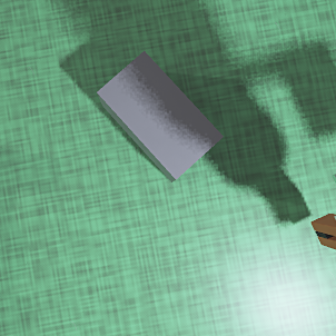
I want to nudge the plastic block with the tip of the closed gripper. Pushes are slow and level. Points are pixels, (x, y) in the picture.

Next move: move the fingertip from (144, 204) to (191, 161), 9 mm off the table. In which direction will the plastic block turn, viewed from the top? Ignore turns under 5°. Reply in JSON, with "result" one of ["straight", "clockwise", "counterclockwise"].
{"result": "counterclockwise"}
